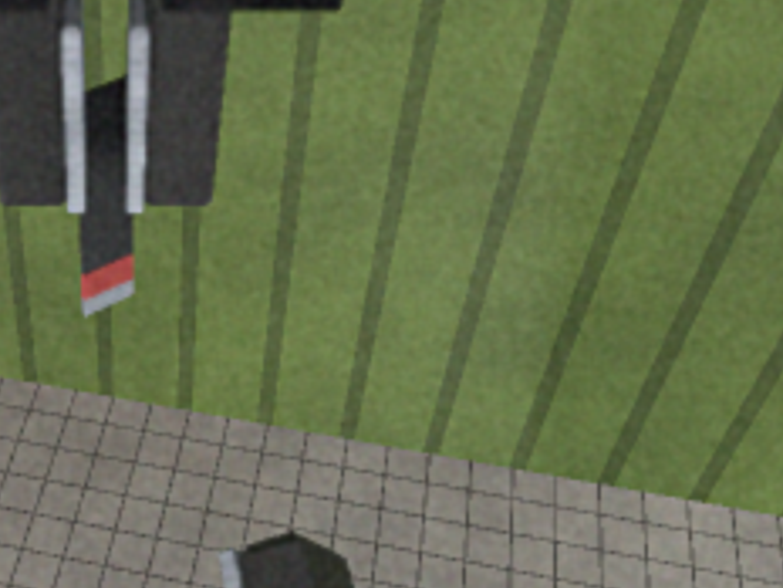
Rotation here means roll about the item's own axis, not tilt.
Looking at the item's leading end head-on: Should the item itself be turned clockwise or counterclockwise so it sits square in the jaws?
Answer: counterclockwise
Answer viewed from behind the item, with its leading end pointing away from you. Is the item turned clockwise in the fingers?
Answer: no
